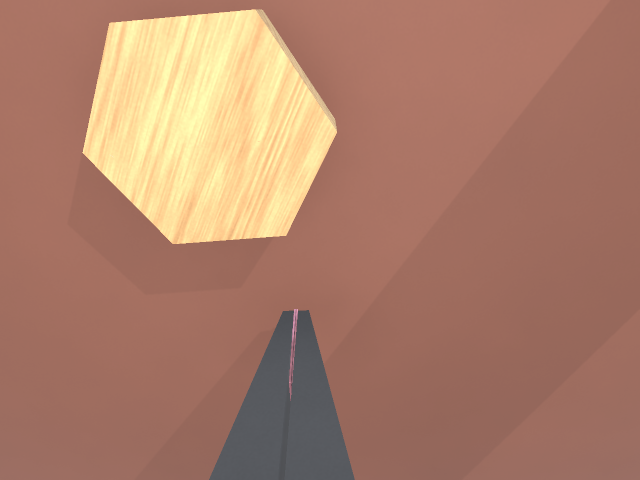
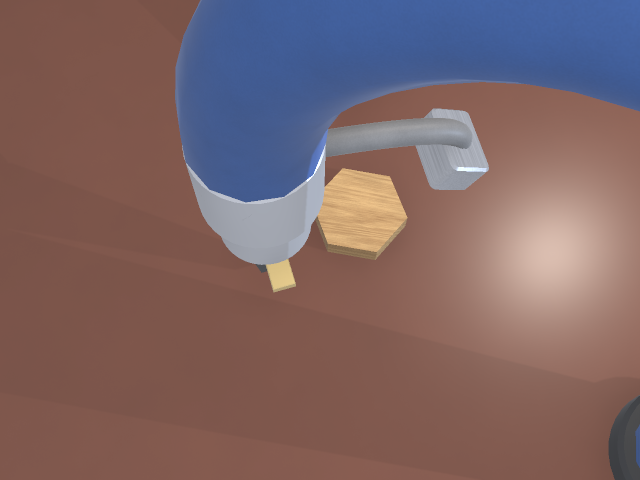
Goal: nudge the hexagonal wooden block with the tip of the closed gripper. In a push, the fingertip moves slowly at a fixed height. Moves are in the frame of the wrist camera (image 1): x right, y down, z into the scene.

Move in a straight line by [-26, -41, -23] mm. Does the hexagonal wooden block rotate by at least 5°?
Yes

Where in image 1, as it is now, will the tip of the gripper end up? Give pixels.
[209, 208]

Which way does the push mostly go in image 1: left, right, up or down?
up

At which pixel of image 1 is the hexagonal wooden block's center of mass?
[214, 135]
